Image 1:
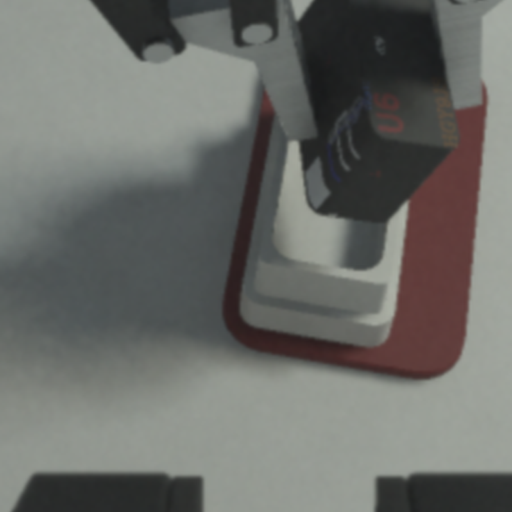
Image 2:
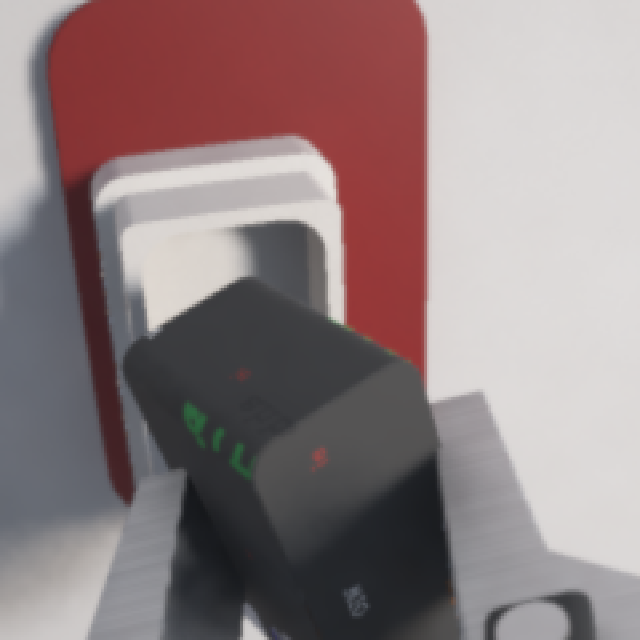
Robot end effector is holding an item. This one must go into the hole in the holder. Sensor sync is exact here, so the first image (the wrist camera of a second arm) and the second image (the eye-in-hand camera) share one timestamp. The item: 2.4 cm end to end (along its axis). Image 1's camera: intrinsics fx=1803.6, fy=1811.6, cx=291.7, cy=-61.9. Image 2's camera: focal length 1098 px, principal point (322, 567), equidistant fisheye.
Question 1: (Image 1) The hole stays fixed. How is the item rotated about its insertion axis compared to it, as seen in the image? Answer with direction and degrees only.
counterclockwise 15.6 degrees
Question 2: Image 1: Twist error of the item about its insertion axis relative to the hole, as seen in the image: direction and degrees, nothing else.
counterclockwise 15.6°
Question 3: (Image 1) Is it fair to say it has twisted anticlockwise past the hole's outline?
Yes
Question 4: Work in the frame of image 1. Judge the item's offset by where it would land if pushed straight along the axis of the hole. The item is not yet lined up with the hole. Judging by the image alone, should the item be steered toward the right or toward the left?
Toward the right
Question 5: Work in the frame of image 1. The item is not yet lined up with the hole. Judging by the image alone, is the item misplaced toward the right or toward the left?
Toward the left
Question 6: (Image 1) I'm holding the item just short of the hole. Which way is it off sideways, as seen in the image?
Left.
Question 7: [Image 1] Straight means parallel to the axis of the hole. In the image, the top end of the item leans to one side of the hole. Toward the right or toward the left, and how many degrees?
Toward the right, 18.8°
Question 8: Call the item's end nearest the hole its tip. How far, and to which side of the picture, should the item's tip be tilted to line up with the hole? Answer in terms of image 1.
18.8° to the right
